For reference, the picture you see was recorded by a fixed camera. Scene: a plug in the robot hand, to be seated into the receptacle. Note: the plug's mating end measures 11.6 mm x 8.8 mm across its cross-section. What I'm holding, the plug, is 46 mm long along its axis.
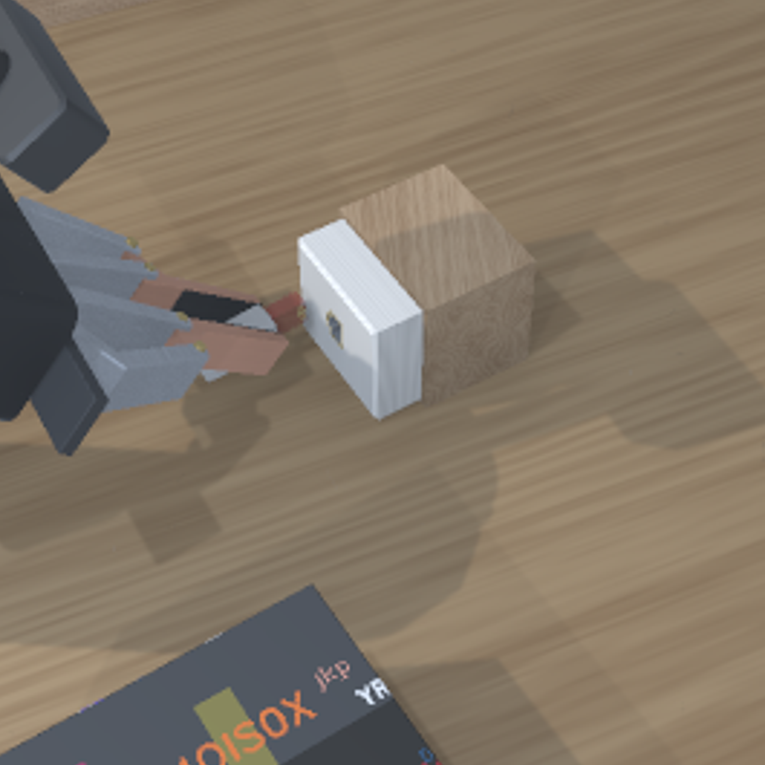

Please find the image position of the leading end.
(301, 305)
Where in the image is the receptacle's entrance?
(336, 329)
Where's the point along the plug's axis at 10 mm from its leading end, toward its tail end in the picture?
(280, 317)
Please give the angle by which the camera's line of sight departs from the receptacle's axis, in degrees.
72
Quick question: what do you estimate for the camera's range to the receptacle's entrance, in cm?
60.8 cm
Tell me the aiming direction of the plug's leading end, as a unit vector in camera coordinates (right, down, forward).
[0.83, -0.45, 0.33]
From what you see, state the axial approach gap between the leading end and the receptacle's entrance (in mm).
4.6
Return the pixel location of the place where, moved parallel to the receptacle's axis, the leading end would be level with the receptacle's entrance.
(312, 300)
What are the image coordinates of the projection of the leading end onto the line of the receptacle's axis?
(325, 334)
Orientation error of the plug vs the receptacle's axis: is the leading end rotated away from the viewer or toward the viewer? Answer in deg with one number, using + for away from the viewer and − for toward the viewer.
-1
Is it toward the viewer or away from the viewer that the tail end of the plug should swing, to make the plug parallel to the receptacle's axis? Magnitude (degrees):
1° toward
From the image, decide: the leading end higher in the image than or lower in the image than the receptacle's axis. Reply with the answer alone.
higher
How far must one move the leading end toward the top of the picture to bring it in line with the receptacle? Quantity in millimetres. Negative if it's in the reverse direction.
-13.8
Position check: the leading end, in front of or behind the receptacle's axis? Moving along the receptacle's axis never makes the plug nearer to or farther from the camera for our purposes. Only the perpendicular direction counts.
behind
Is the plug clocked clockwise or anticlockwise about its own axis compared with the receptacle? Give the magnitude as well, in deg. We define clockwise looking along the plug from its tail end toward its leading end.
Hard to tell from this view: somewhere between 18° clockwise and 27° anticlockwise. I'd look again from closer, or from another side.
